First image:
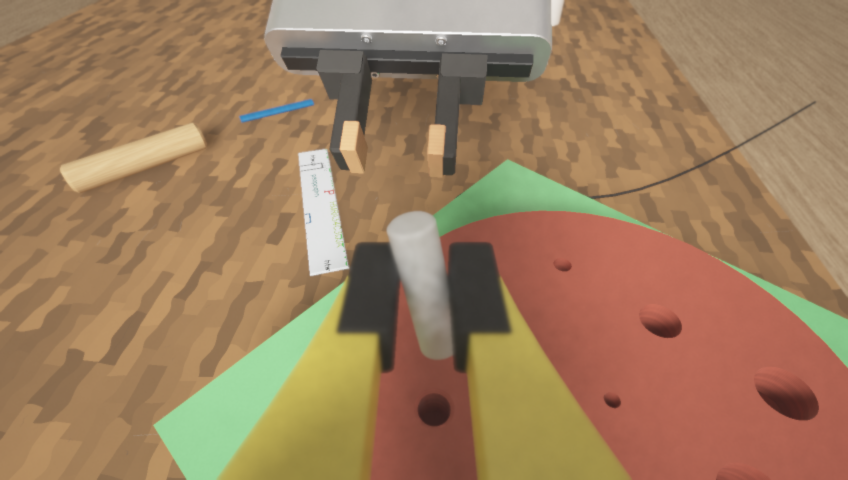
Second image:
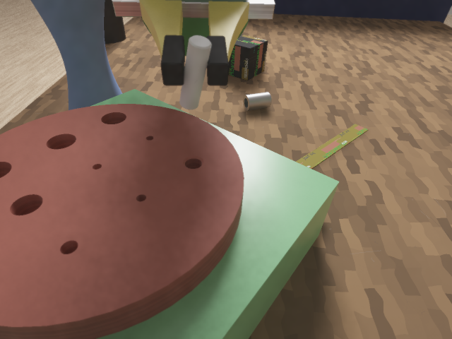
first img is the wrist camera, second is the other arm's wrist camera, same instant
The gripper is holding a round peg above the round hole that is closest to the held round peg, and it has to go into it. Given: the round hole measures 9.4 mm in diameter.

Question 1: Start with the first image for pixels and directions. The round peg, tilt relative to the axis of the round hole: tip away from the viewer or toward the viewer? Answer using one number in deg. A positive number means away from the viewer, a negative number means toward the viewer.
-12
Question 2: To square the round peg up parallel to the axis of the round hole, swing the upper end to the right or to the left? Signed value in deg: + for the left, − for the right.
-12
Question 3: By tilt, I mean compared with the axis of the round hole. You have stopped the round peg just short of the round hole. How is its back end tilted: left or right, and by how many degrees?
Left, 12°
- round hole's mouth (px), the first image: [434, 407]
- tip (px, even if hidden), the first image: [440, 345]
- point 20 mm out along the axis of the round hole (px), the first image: [435, 374]
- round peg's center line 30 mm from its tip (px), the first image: [412, 230]
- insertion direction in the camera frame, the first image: [0.00, 0.70, 0.72]
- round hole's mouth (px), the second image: [193, 162]
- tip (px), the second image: [188, 104]
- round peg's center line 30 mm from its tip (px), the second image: [199, 44]
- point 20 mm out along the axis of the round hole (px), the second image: [191, 130]
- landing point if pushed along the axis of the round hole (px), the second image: [191, 161]
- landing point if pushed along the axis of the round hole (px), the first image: [437, 408]
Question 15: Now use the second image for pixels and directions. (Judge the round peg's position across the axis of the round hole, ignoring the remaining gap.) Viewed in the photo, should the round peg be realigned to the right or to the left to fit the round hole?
Right
